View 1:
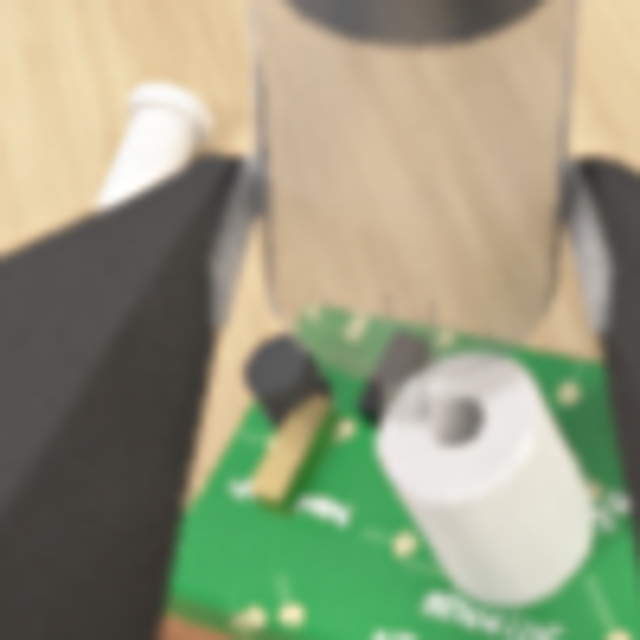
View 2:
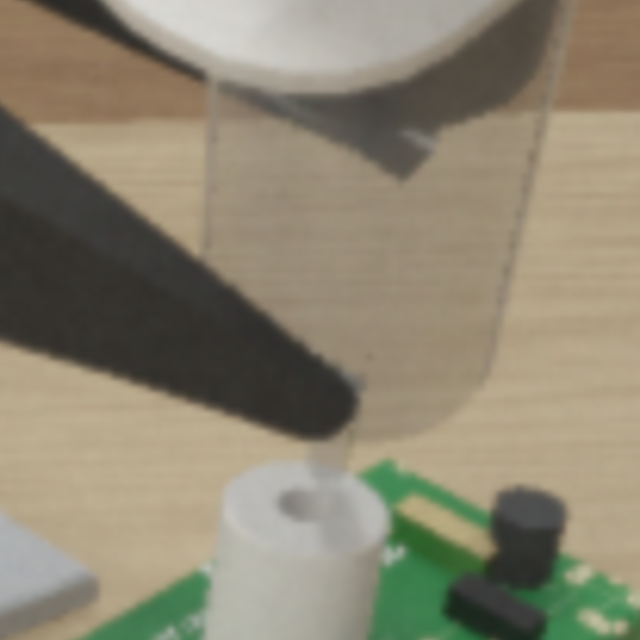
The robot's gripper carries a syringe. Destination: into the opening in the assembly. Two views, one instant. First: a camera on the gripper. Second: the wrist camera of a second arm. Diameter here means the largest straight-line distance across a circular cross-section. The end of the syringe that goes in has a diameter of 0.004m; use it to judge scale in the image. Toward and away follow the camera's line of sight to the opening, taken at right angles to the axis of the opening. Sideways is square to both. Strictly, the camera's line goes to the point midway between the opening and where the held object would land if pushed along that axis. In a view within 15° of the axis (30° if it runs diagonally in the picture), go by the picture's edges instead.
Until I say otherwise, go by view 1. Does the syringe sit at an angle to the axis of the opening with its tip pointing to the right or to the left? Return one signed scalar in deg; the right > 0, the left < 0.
-18.9

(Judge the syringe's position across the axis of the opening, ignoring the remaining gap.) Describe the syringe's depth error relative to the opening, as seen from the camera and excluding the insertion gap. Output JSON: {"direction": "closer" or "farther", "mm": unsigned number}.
{"direction": "farther", "mm": 2.2}

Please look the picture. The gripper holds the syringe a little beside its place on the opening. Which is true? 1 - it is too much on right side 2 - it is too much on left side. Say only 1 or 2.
2

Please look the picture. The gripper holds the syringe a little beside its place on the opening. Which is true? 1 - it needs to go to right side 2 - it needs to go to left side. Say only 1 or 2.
1
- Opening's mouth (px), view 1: [458, 422]
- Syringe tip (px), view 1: [408, 410]
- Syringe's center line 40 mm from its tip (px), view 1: [412, 26]
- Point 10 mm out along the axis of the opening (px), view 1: [415, 345]
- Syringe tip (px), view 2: [327, 466]
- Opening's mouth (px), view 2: [306, 505]
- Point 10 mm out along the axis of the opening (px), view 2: [323, 398]
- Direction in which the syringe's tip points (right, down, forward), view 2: [-0.05, 0.52, 0.85]
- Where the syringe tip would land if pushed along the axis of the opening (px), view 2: [324, 484]
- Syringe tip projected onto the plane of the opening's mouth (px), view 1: [416, 423]
